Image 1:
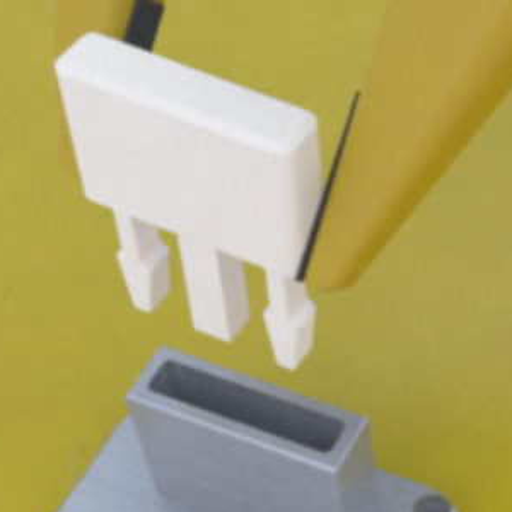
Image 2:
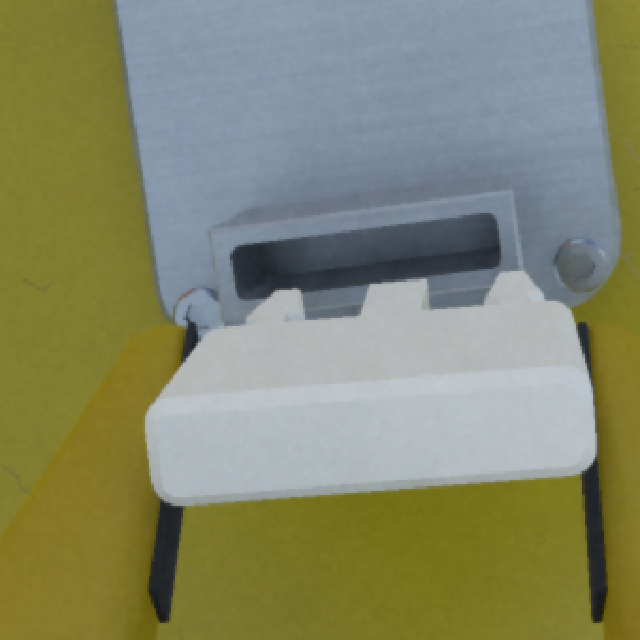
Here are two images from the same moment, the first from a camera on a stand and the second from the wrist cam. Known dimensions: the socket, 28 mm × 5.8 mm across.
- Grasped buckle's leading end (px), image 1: (222, 325)
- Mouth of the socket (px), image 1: (246, 405)
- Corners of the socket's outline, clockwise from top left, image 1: (165, 357), (348, 422), (329, 455), (144, 388)
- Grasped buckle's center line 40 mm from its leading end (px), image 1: (184, 88)
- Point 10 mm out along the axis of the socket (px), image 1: (235, 361)
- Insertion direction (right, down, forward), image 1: [-0.05, 0.56, 0.83]
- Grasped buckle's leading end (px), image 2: (401, 305)
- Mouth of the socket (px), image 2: (366, 256)
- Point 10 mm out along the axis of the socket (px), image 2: (357, 269)
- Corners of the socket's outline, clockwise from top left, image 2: (229, 246), (496, 211), (503, 266), (237, 301)
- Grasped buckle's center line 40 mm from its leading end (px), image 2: (369, 439)
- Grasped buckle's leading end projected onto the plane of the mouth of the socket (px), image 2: (407, 289)
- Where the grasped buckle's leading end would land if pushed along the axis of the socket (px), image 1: (234, 375)
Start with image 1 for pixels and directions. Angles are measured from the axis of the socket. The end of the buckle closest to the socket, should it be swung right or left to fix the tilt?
It should be swung right.
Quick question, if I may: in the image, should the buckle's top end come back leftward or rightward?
It should come back 3° leftward.
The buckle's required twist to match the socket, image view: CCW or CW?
CCW
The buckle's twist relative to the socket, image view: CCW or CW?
CW
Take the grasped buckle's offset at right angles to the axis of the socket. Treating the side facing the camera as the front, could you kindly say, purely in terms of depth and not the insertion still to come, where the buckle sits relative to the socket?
Behind it
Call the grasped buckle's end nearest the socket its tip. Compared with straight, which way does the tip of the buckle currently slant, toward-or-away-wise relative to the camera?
Toward the camera
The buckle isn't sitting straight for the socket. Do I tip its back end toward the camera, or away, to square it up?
Toward
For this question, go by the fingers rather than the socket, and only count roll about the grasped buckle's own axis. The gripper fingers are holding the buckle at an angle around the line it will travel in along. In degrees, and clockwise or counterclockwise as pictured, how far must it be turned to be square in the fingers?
5 degrees, clockwise
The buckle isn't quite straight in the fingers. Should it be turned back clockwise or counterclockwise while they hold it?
It should be turned back clockwise, 5 degrees.
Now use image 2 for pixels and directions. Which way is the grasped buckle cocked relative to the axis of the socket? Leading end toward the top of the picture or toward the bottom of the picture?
Up
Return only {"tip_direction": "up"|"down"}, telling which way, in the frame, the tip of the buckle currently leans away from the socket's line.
{"tip_direction": "up"}
